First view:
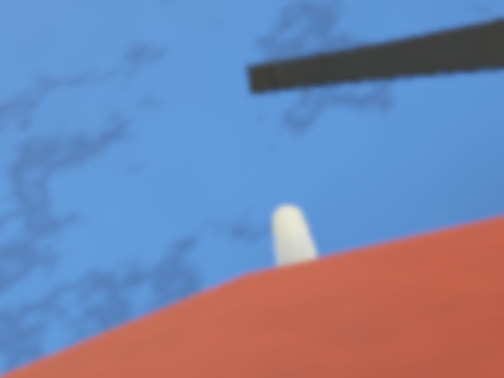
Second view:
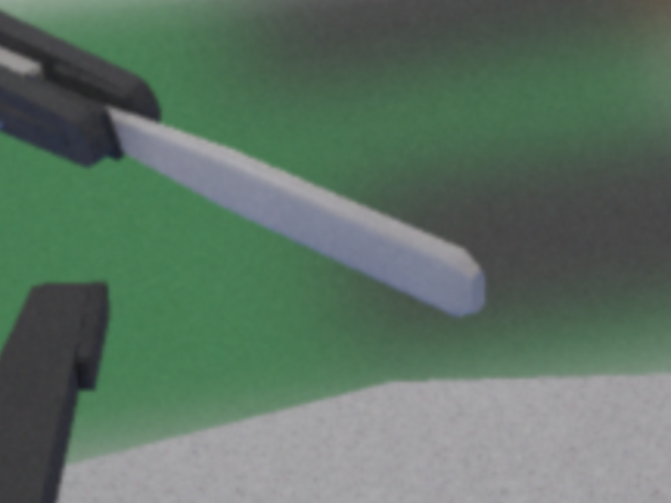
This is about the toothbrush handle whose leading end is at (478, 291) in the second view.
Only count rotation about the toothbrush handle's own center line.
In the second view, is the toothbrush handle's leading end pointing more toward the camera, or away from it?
Toward
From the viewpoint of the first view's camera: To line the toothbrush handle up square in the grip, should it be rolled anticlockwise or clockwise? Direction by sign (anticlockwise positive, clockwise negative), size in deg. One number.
-8
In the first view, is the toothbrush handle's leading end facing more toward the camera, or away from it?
Away
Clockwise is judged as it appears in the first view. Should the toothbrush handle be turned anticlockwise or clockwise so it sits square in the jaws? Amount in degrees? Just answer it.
Clockwise, 8°
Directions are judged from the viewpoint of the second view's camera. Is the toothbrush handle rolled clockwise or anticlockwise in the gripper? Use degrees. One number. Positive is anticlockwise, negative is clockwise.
-8
